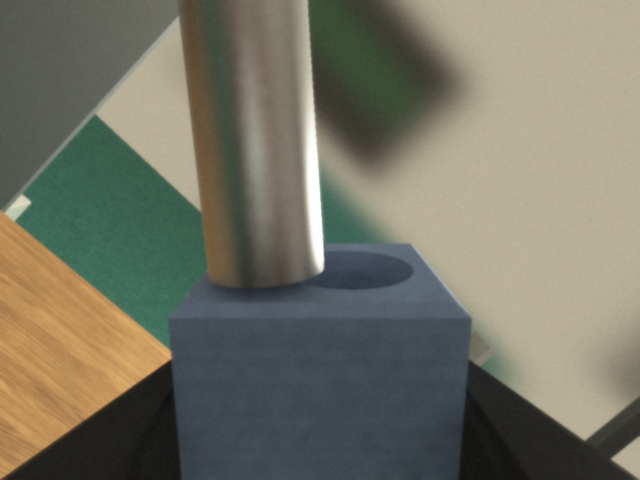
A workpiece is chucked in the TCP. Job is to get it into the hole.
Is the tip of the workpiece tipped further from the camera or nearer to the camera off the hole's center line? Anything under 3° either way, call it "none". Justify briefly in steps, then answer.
If it were straight, the workpiece would be seen about 73° from end-on
It's seen about 75° from end-on
Its back end leans 75 - 73 = 2° further from the camera, so its tip points nearer to the camera
Answer: none
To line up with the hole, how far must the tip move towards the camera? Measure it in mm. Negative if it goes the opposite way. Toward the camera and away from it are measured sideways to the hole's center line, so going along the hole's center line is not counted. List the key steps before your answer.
Tip at [266, 270], hole at [347, 267]
Gap along the axis ≈ 1.2 mm
Pushed straight in, it lands at [267, 278]
Its miss has a component of 10.3 px nearer to the camera
Scale that way ≈ 1.89 px/mm
Offset = 10.3 / 1.89 = 5.4 mm
Answer: -5.4
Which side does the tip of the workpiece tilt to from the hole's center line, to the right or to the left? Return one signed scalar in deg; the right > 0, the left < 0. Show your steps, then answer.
Tip at [266, 270]
30 mm back along its center line: [249, 67]
If it were straight, that would be at [260, 65]
The difference has a component of 13.0 px to the left
At about 7.12 px/mm, that's 13.0 / 7.12 = 1.8 mm
Its back end leans asin(1.8 / 30) = 3° that way, so its tip points to the right
Answer: 3
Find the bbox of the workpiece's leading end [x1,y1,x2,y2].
[209, 257, 323, 288]
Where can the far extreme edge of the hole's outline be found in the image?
[342, 250]
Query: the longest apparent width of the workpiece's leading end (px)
115 px
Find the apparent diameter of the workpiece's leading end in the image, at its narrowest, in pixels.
29 px
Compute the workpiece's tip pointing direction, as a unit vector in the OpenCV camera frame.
[0.06, 0.98, 0.19]
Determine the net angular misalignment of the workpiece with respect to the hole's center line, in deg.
4°
